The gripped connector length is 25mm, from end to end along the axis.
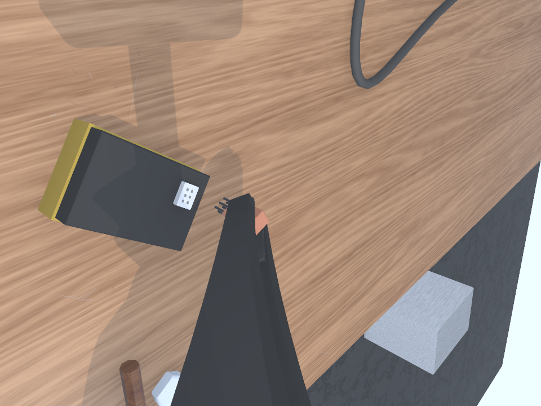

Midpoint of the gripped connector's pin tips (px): [221, 204]
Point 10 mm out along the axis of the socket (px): [202, 202]
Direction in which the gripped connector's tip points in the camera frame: [-0.64, -0.29, 0.71]
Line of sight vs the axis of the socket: 38°
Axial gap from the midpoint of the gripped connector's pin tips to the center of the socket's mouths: 14 mm
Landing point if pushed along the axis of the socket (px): [201, 196]

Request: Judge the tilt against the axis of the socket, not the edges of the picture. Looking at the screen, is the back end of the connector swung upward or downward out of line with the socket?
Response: downward

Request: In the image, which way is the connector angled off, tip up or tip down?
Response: Tip up

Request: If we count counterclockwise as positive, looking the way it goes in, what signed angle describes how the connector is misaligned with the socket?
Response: -28°

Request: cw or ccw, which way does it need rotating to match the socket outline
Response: ccw

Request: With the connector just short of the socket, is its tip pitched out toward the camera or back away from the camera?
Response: Back away from the camera

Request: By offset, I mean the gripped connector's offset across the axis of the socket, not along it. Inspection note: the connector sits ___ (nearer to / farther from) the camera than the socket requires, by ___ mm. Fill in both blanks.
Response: Farther from, 7 mm

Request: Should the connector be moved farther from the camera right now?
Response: No
